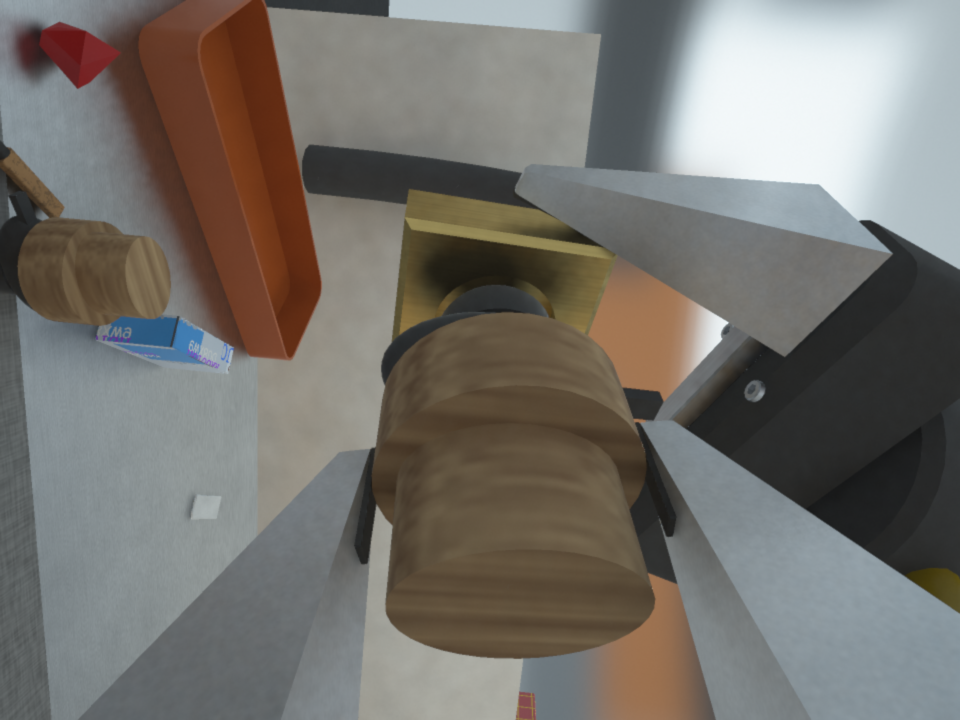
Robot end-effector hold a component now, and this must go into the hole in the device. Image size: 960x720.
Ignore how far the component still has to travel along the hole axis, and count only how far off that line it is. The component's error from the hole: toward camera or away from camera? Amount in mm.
Toward camera, 2 mm.
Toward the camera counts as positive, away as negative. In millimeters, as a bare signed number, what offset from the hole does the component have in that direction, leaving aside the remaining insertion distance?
2
